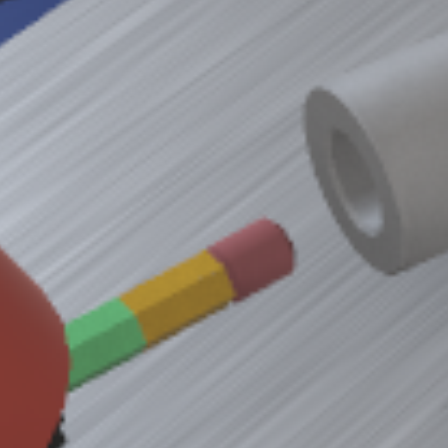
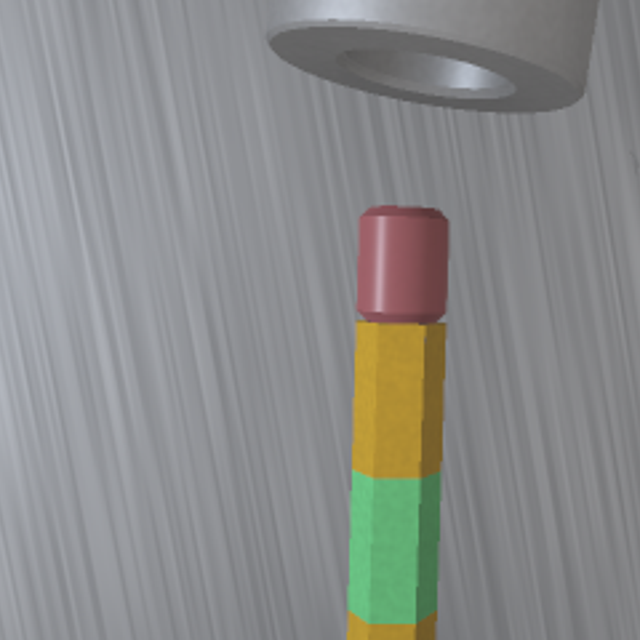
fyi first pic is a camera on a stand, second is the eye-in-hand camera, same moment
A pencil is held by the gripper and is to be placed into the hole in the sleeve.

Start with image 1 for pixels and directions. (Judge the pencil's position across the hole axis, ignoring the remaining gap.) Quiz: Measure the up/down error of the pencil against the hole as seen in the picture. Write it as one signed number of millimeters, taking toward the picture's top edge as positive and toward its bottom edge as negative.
-3.9 mm

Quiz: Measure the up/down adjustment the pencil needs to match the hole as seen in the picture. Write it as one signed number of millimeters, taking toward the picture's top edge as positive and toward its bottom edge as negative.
+3.9 mm

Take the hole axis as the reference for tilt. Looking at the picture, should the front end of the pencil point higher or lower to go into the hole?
lower

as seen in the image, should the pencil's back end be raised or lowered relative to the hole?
it should be raised.

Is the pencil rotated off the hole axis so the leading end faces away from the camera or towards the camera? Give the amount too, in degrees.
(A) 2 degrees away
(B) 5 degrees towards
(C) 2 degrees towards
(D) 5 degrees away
D

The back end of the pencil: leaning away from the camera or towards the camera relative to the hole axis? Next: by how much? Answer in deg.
Towards, 5 degrees

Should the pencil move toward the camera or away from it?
toward

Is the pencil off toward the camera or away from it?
away
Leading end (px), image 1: (281, 243)
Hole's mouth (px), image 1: (352, 181)
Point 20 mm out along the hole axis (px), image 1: (222, 237)
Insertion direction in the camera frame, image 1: [0.84, -0.38, 0.38]
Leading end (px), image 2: (405, 208)
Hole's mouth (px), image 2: (426, 76)
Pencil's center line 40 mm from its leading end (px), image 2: (392, 624)
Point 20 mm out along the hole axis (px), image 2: (392, 301)
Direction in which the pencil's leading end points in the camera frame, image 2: [0.03, -1.00, -0.05]
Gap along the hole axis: 11.4 mm
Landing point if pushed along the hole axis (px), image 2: (422, 88)
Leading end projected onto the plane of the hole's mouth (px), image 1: (354, 211)
